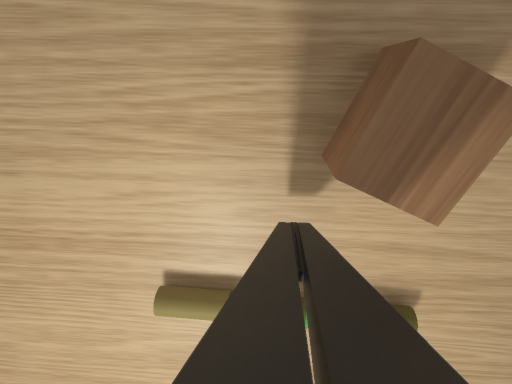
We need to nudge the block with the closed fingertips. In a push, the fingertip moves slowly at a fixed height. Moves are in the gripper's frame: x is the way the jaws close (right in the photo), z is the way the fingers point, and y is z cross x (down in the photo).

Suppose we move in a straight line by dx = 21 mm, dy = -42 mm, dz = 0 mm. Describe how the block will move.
It slides, and turns clockwise by about 20° (seen from above).

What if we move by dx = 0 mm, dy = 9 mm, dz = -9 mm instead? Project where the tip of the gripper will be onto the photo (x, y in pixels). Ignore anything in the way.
(294, 254)
